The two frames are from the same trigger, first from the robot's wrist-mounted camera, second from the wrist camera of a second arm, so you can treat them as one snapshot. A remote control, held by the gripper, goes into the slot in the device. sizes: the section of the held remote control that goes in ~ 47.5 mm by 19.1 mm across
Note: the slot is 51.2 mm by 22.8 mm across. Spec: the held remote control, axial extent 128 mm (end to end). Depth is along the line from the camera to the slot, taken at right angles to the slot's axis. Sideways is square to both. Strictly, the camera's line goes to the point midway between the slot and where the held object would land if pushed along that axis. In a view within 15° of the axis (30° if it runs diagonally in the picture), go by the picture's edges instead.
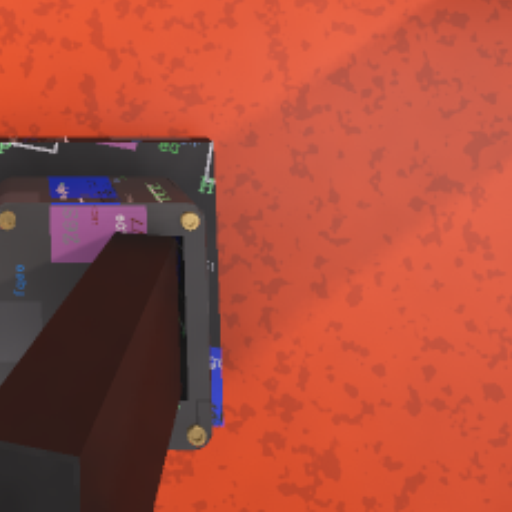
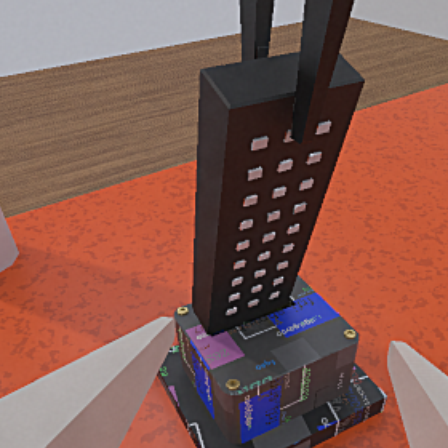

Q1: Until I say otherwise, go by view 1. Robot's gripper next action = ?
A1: Swing the remote control's rear end 16 deg right and 7 deg to the far side, pivoting on its leading end. Shift the remote control 3.6 mm to the far side. Then push it straight in.
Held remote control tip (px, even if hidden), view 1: (147, 310)
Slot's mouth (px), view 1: (149, 317)
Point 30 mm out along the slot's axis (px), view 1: (167, 360)
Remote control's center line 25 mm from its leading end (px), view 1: (134, 341)
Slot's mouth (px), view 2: (245, 307)
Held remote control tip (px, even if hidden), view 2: (240, 306)
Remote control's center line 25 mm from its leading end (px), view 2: (245, 278)
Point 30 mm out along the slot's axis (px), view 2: (243, 261)
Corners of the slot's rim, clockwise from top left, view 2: (193, 311), (275, 281), (296, 304), (211, 337)
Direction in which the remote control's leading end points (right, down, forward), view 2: [-0.13, 0.50, 0.86]
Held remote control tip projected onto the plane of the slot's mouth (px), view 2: (240, 310)
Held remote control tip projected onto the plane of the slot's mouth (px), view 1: (146, 306)
